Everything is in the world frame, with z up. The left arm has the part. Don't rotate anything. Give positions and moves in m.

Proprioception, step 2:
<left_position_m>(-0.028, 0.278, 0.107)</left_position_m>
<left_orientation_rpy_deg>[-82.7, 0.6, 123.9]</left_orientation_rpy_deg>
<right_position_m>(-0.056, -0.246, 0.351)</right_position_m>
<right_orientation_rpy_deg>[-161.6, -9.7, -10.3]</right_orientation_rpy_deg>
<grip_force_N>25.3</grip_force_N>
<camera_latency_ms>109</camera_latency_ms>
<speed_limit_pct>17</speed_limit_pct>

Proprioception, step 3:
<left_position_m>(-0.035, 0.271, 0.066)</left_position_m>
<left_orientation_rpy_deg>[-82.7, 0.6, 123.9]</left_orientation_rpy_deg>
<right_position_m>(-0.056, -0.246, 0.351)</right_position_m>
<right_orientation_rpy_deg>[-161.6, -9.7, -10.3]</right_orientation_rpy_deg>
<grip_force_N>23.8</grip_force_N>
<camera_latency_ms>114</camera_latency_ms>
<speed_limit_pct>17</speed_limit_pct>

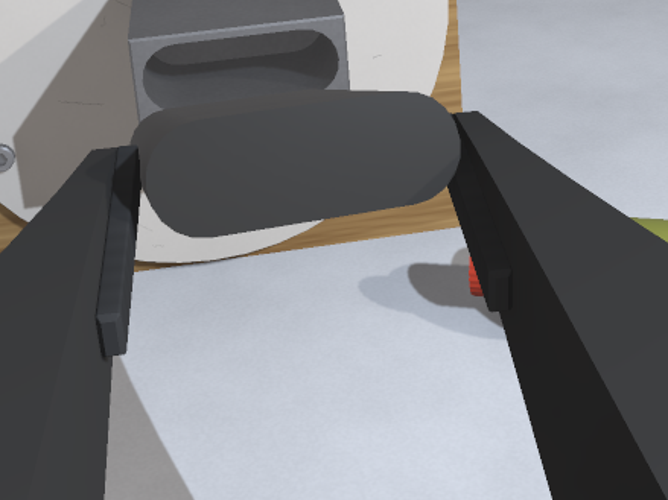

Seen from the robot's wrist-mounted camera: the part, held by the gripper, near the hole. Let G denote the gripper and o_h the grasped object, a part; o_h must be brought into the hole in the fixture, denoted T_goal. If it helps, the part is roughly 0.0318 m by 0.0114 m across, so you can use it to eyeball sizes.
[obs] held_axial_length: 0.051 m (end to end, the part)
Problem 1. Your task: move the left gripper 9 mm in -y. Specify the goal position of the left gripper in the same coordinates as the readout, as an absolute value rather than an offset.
(-0.035, 0.262, 0.066)
